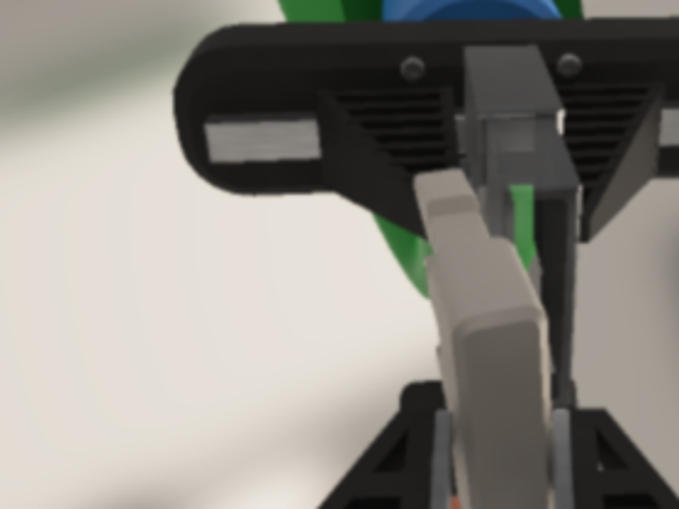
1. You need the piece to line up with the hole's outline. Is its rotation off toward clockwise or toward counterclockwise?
It's off toward counterclockwise.
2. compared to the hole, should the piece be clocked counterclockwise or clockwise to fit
clockwise
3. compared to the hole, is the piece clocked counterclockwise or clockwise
counterclockwise
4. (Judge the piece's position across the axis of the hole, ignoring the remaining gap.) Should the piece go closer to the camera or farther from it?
Farther
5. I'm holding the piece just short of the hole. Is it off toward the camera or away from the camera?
It's off toward the camera.
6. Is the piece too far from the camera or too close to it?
Too close to the camera, by 10 mm.
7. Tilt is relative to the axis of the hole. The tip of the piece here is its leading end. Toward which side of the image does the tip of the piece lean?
Left
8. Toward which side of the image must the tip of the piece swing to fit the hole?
Right
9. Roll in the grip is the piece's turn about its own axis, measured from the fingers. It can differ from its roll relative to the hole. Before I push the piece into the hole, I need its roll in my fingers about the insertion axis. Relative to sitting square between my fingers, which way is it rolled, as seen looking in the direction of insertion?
Counterclockwise
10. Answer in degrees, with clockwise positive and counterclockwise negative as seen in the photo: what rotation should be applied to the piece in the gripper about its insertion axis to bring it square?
+4°
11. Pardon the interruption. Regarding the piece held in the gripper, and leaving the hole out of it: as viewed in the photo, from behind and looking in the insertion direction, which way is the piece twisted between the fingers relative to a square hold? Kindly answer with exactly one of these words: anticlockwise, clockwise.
anticlockwise
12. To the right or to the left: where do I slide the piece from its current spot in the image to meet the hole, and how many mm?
To the right, 12 mm
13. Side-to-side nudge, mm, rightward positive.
12 mm
